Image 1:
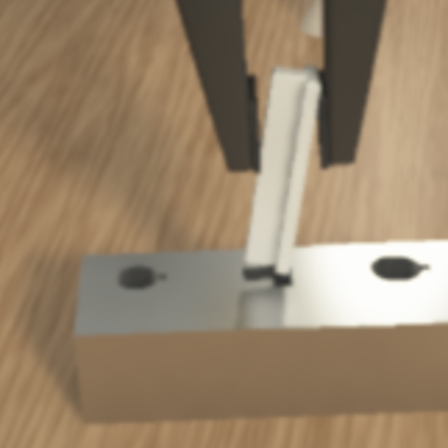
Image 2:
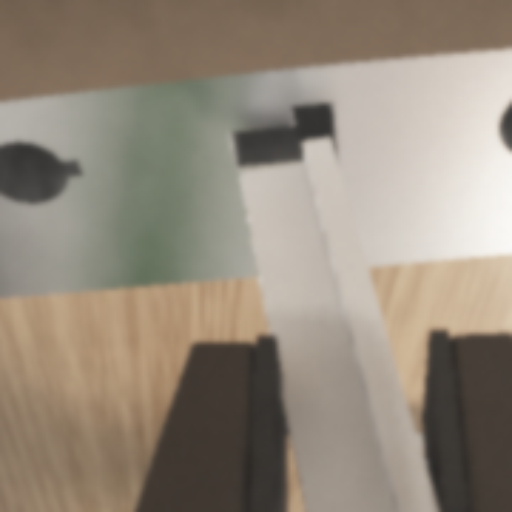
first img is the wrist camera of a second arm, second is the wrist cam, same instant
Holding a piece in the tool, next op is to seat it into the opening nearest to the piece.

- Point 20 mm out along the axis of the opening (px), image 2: (289, 272)
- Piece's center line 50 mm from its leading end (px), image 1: (294, 84)
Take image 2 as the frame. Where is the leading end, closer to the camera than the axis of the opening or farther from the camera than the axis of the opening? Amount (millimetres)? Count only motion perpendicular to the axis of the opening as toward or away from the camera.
Farther, 1 mm
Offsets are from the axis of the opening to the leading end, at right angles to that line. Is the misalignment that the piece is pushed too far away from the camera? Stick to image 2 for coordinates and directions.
Yes
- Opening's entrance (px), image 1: (266, 273)
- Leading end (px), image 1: (266, 261)
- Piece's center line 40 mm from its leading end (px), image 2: (355, 467)
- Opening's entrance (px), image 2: (284, 146)
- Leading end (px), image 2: (286, 174)
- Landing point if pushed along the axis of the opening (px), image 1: (266, 274)
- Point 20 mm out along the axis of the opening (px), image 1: (266, 206)
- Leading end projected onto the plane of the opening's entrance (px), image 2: (285, 151)
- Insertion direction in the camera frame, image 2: [-0.07, -0.72, 0.69]
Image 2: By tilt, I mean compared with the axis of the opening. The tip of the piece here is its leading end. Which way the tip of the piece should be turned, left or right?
It should be turned to the right.
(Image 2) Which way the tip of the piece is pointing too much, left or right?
It points too much to the left.
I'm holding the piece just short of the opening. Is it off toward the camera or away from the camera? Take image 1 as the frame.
It's off toward the camera.
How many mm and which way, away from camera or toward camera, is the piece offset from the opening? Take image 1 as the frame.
1 mm toward the camera.
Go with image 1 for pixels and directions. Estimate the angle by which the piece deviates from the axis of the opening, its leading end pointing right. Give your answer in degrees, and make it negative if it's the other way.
-8
